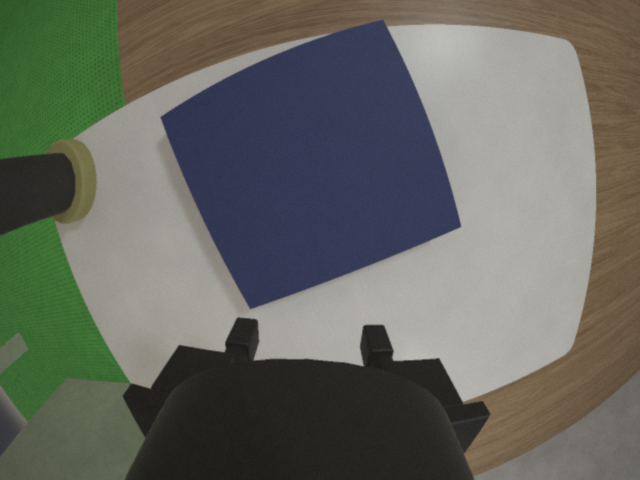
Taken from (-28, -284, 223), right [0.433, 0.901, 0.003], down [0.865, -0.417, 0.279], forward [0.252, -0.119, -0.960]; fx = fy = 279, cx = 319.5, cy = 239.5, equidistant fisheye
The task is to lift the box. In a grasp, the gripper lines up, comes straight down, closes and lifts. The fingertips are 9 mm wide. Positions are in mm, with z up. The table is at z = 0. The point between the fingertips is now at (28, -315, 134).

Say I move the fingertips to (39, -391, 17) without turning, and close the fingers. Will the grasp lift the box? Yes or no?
No

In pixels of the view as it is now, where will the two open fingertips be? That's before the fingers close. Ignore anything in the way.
(218, 291) and (262, 295)

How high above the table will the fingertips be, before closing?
17 mm
